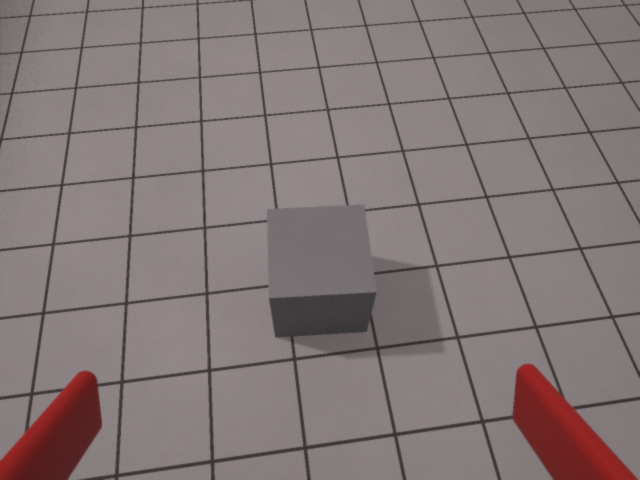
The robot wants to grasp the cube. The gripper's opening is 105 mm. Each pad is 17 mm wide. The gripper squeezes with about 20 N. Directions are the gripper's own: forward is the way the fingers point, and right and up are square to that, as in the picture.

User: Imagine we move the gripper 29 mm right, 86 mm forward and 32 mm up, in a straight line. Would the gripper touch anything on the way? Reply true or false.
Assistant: false
